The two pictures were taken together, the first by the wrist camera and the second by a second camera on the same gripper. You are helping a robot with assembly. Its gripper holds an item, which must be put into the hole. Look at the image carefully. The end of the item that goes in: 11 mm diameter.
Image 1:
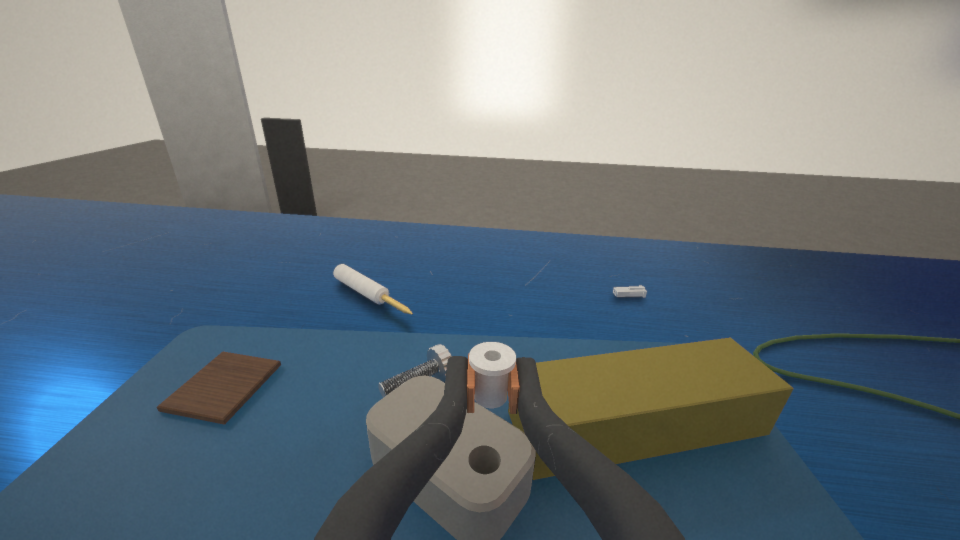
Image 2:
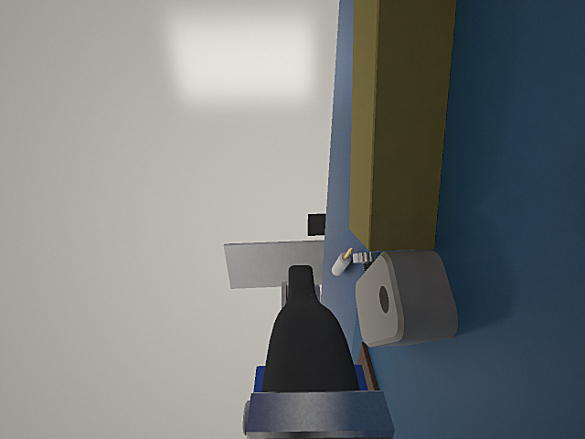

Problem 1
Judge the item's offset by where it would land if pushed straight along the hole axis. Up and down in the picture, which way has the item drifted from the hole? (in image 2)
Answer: Up

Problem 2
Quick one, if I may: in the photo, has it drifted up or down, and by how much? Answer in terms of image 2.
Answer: Up, 2.4 mm

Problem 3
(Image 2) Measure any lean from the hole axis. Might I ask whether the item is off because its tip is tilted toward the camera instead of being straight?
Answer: Yes

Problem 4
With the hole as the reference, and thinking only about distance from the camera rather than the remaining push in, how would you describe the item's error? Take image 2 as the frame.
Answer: Further from the camera than the target

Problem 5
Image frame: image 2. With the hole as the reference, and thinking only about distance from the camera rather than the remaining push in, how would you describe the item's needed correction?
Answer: Closer to the camera

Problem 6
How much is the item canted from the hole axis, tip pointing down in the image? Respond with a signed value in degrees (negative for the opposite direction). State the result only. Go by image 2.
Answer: 2

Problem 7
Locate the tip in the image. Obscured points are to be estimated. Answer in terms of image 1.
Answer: [490, 396]

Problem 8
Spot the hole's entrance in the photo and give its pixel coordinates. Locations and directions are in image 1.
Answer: [484, 459]

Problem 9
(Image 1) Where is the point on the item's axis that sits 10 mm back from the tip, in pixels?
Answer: [491, 372]

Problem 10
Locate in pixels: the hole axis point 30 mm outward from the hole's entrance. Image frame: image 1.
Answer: [487, 398]

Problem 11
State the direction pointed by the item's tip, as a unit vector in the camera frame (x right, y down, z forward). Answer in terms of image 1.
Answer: [-0.03, 0.90, 0.43]

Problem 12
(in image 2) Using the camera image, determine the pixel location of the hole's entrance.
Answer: [383, 299]

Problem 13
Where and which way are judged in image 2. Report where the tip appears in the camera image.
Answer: [319, 296]

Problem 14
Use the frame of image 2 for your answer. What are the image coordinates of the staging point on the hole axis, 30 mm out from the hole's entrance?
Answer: [316, 302]

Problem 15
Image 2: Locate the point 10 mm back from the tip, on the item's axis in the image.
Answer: [297, 297]

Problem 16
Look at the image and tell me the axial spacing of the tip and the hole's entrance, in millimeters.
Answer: 28.6

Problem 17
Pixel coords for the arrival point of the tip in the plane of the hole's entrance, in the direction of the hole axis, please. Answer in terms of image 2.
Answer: [382, 293]

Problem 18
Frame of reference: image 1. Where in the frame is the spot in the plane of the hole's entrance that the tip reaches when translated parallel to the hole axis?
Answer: [487, 453]

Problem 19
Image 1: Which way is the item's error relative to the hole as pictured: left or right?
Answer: Right

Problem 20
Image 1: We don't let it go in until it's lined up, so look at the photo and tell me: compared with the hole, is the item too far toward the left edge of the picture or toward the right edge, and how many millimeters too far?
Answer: Toward the right edge, 0.9 mm
